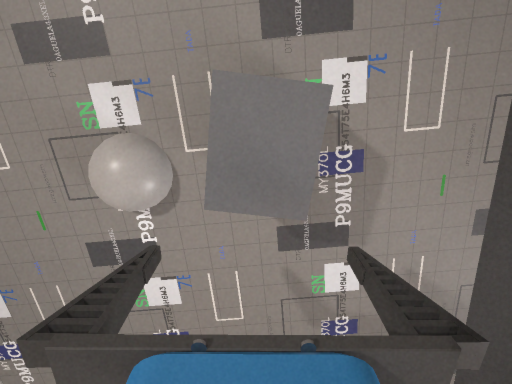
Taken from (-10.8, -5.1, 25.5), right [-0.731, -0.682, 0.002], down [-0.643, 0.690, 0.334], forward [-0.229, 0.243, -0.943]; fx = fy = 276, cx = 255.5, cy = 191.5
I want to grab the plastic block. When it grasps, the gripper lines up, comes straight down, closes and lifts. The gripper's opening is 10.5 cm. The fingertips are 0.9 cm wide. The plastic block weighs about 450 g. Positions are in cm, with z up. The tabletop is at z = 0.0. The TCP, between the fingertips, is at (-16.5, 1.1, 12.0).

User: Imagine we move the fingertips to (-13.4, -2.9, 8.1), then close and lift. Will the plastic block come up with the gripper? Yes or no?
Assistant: Yes

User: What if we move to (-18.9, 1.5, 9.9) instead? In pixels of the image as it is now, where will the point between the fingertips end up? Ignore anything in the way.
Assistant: (277, 261)

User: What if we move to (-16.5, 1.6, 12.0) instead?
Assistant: (248, 258)

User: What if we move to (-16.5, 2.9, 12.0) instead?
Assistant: (233, 272)

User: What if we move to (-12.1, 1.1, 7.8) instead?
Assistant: (206, 180)

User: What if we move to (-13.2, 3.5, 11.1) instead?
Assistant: (185, 236)

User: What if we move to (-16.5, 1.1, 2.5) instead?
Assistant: (254, 194)

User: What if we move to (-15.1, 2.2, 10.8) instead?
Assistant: (223, 240)

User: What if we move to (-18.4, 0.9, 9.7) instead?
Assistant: (278, 249)
